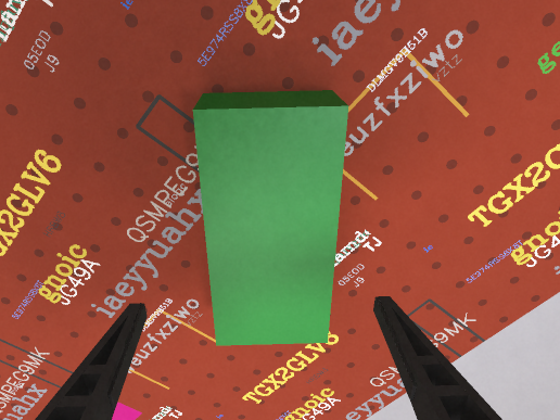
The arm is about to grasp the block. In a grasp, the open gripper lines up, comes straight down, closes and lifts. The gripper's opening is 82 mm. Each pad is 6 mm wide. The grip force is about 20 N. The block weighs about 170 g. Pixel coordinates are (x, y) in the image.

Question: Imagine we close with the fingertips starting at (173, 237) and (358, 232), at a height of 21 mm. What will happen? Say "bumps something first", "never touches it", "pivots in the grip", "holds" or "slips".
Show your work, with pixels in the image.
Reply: Way in: clear.
The fingers overlap it by 7 mm from their tips.
Width at the pads: 54 mm
Once gripped, the pads press on it head-on.
Weight: about 170 g
Center of mass: (269, 227), 1 mm horizontally from the middle of where it's gripped
The pads can hold that.
Answer: holds
